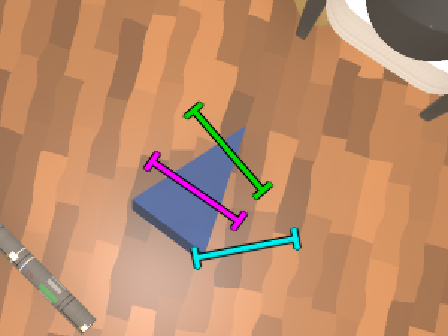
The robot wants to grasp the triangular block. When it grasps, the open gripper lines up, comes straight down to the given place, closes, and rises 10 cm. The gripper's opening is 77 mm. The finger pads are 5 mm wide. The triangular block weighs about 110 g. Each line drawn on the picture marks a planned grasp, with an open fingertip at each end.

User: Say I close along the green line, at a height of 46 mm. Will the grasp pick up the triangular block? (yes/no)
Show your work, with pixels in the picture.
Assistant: Open fingertips: (193, 110) and (262, 190)
Way in: clear.
Between the pads: nothing. They close 5 mm short of it.
Answer: no
